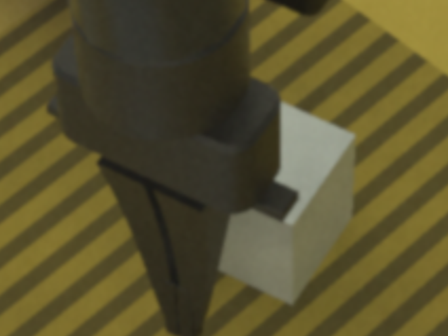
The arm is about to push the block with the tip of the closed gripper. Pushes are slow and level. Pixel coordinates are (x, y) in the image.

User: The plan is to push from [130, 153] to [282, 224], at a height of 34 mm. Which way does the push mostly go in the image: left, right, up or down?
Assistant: right

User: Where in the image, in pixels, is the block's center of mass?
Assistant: [281, 201]

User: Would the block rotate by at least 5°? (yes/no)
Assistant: yes
